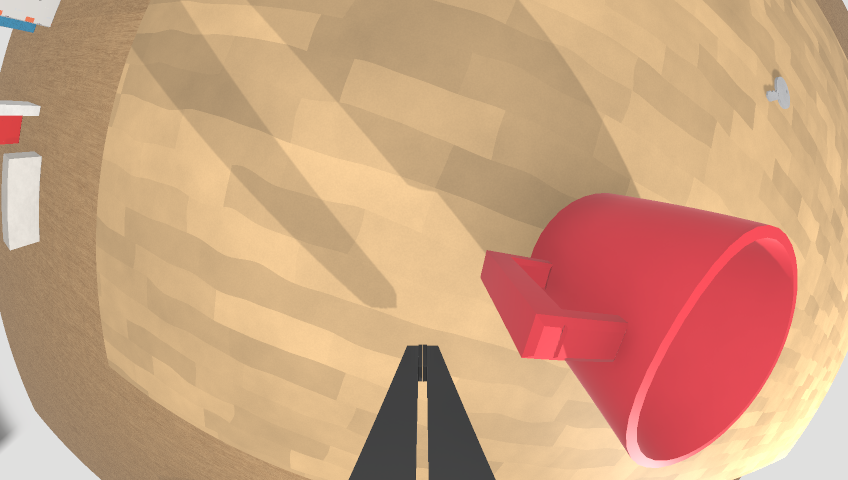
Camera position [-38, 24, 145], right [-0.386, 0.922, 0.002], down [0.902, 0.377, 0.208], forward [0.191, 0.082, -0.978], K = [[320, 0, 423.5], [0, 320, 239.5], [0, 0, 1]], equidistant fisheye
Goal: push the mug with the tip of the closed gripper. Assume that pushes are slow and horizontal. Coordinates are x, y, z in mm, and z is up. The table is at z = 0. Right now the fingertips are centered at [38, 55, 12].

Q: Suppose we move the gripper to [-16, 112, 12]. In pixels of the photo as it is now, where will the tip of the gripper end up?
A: [574, 293]

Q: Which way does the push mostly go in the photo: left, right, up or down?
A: right

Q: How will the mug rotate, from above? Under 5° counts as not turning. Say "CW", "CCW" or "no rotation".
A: no rotation

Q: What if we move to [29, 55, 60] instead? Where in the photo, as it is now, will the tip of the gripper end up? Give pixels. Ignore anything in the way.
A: [432, 402]
